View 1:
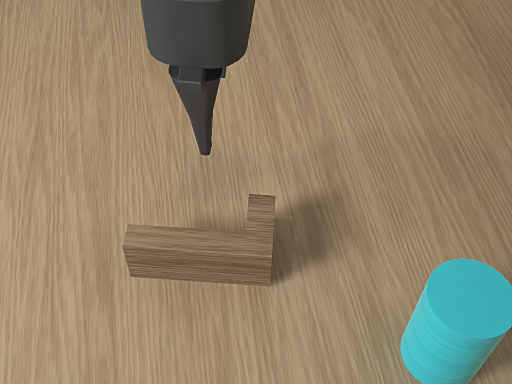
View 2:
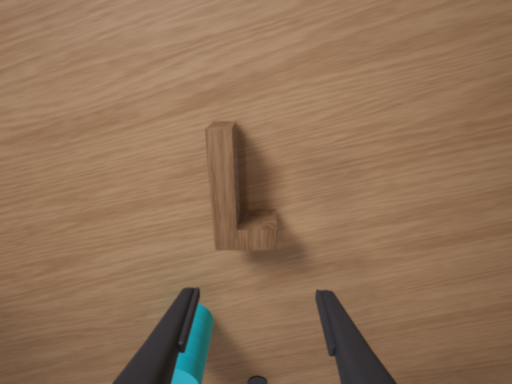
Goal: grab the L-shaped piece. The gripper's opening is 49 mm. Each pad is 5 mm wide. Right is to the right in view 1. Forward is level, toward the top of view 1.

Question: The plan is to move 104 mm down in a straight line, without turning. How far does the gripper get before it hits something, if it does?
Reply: About 86 mm
